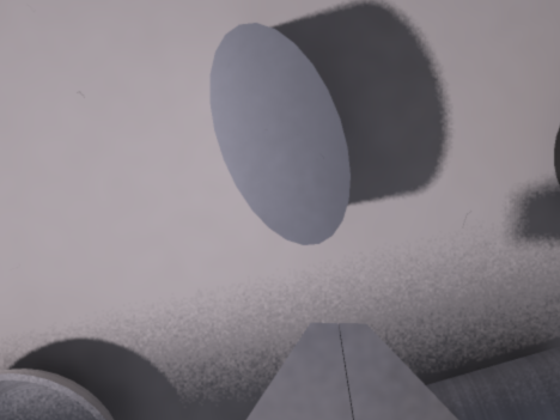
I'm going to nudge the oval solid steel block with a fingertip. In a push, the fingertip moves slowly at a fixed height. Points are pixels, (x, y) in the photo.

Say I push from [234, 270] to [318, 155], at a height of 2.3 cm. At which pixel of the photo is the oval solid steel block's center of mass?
[283, 131]

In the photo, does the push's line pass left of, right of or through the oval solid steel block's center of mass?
Right of it

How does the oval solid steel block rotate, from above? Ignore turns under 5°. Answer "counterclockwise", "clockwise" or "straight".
counterclockwise
